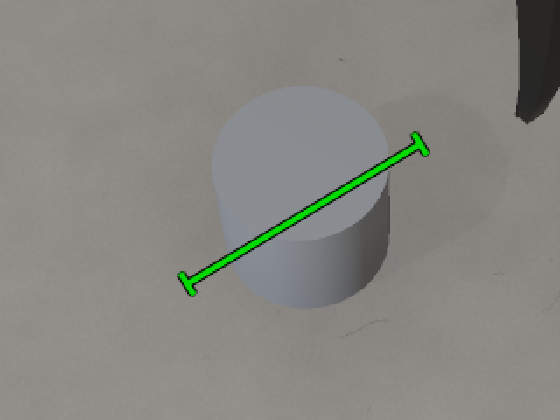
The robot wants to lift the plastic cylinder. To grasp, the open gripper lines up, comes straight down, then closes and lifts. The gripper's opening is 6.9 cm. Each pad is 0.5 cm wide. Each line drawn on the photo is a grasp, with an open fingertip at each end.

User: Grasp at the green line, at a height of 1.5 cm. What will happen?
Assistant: It's held firmly, and lifts cleanly.
